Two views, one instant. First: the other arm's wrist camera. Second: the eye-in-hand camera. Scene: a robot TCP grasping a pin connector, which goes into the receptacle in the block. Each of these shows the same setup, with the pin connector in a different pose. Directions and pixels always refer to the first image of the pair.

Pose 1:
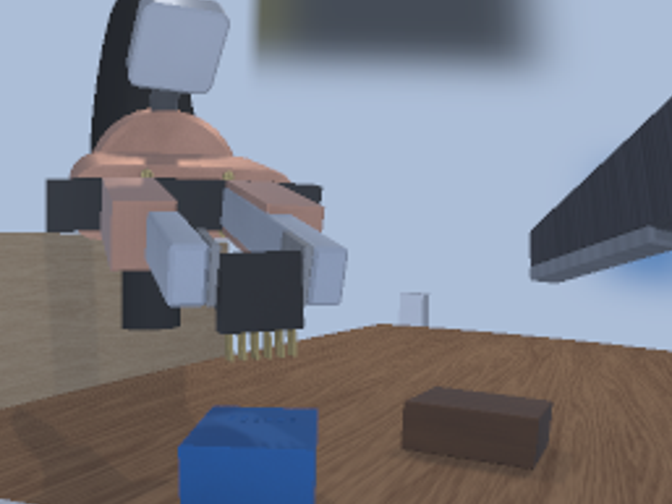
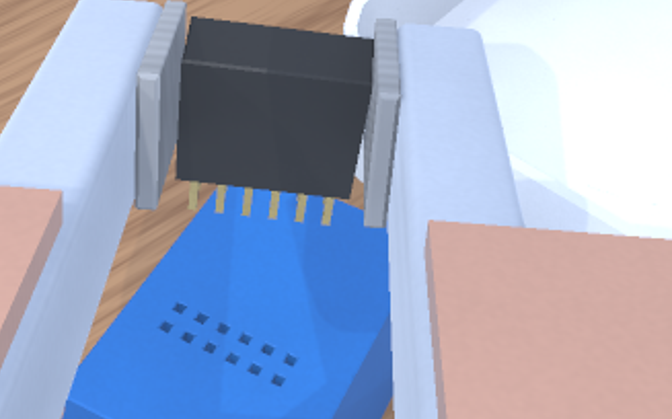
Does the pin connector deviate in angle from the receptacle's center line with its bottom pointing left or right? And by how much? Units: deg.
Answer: Right, 3.4°
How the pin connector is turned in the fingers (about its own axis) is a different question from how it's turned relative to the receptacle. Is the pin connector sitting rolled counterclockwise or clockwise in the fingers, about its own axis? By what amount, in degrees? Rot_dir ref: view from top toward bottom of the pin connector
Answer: 0.0°
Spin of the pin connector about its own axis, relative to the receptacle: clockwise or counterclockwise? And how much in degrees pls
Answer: Counterclockwise, 23.4°
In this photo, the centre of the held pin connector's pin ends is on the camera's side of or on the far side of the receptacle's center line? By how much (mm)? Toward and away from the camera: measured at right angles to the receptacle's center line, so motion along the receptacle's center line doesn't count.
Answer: Camera's side, 9 mm
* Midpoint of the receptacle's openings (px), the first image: [262, 419]
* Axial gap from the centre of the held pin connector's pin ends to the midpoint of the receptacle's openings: 19 mm

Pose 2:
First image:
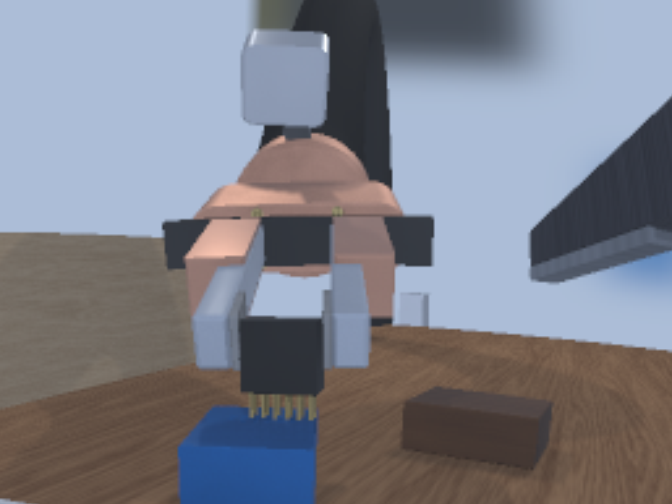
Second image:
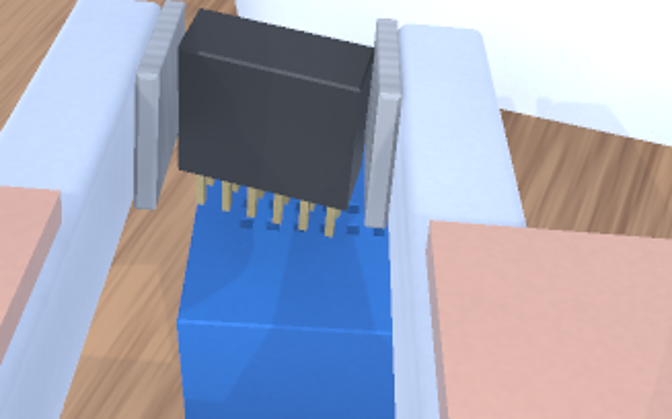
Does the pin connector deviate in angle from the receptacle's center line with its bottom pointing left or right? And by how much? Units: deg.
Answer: Right, 2.1°
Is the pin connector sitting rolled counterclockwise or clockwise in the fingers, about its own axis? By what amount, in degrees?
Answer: Clockwise, 12.1°
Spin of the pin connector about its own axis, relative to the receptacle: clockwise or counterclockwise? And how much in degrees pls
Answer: Clockwise, 12.1°
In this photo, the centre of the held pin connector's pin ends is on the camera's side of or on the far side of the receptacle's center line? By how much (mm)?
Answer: Camera's side, 1 mm
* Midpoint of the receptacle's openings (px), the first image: [262, 419]
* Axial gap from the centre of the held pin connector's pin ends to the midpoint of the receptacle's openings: 1 mm

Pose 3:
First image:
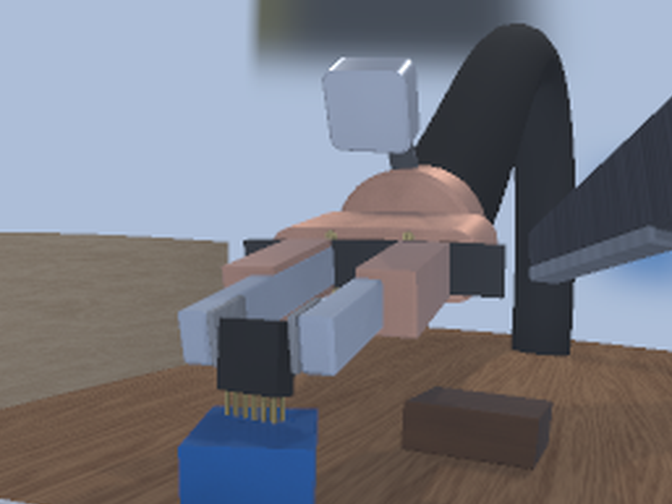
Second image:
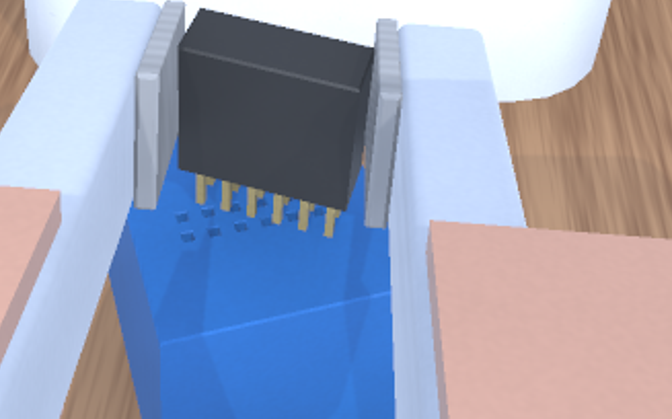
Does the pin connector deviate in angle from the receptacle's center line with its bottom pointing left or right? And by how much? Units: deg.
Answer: Left, 1.5°
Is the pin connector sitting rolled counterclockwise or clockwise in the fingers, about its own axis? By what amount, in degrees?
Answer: Clockwise, 12.6°
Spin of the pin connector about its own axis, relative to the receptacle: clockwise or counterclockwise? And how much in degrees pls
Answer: Clockwise, 33.6°
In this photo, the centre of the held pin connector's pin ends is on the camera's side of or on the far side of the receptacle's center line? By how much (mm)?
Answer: 0 mm
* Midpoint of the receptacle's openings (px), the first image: [262, 419]
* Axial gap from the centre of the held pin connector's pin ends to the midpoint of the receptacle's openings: 0 mm

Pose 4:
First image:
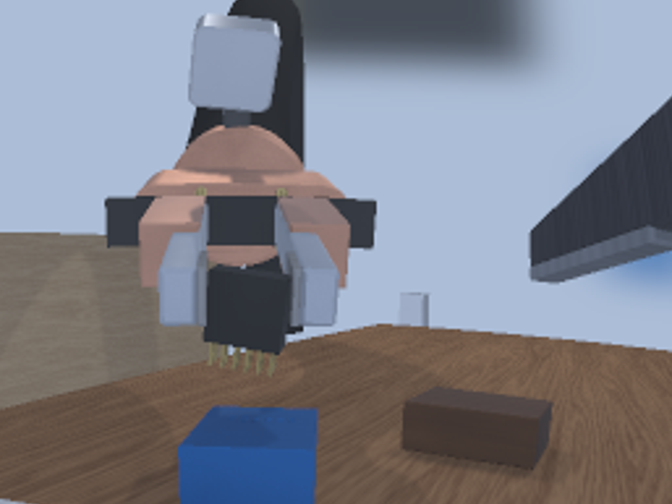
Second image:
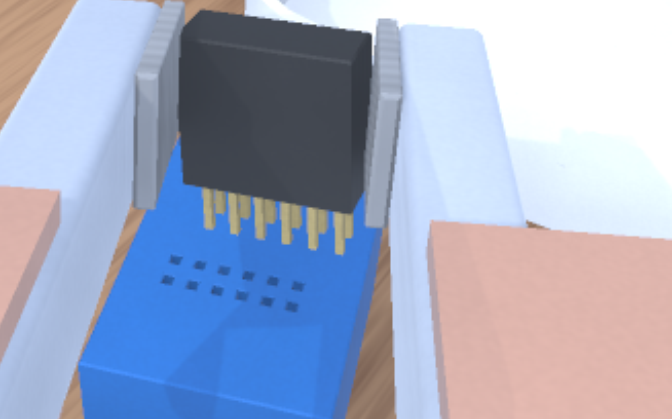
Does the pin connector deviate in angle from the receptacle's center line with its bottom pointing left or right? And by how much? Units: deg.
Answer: Left, 5.6°
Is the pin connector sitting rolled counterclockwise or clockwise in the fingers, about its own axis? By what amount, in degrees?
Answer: Clockwise, 16.5°
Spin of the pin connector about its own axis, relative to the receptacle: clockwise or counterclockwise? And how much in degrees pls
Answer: Clockwise, 6.7°
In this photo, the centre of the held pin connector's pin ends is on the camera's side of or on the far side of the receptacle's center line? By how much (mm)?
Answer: Far side, 2 mm
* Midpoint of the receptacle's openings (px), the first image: [262, 419]
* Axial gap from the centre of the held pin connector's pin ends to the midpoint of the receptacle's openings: 15 mm
